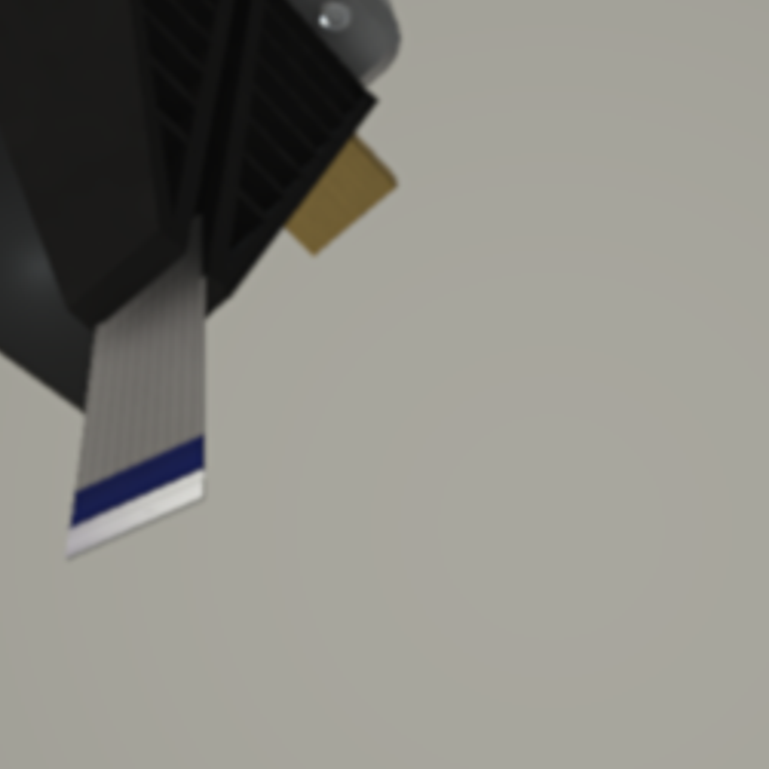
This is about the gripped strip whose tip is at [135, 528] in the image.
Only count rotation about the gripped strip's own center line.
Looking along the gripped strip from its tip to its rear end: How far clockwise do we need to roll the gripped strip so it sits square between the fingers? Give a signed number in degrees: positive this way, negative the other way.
-16

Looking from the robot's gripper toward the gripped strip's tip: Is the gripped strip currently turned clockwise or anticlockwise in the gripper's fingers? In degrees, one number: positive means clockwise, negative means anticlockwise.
-16
